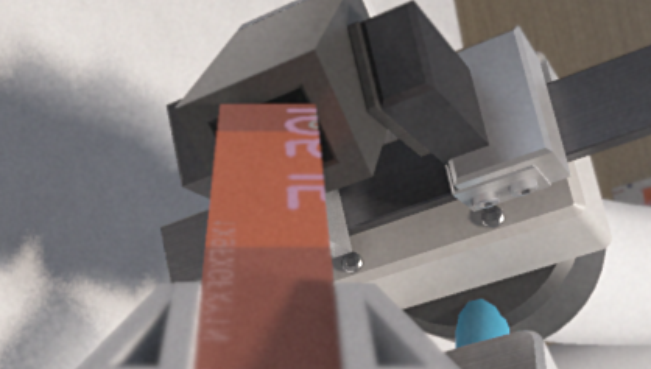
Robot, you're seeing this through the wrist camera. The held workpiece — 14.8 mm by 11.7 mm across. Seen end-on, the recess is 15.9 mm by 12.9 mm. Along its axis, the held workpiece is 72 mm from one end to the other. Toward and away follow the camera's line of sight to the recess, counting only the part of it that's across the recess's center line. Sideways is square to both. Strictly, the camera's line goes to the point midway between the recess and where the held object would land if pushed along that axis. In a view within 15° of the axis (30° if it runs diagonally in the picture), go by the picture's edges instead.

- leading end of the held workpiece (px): (267, 139)
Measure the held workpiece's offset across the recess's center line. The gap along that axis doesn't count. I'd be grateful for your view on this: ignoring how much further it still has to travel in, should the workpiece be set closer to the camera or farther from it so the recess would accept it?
farther
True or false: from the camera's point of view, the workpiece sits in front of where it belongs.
True
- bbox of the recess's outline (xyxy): [212, 88, 333, 192]
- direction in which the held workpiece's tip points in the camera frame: [0.00, -0.56, 0.83]
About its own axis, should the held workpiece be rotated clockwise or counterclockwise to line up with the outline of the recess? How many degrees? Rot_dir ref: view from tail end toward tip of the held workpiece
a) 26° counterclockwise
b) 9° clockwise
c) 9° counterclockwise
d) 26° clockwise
a
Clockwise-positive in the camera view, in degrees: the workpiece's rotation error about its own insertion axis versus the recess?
26°
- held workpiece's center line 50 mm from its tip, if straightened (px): (178, 300)
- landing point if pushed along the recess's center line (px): (271, 133)
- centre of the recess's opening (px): (273, 142)
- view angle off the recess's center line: 26°
